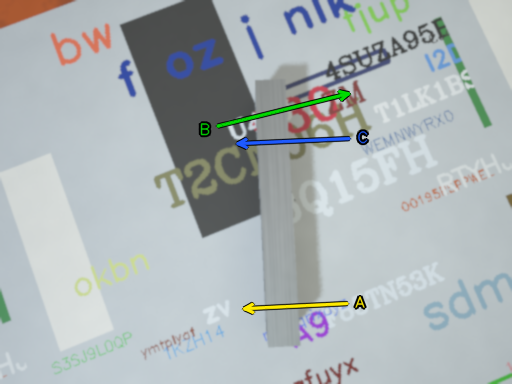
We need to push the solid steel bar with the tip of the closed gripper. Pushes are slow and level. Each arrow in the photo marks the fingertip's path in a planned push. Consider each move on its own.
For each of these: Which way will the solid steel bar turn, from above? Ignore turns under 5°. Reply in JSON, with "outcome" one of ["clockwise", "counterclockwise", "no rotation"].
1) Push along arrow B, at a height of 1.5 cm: {"outcome": "clockwise"}
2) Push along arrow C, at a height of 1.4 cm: {"outcome": "counterclockwise"}
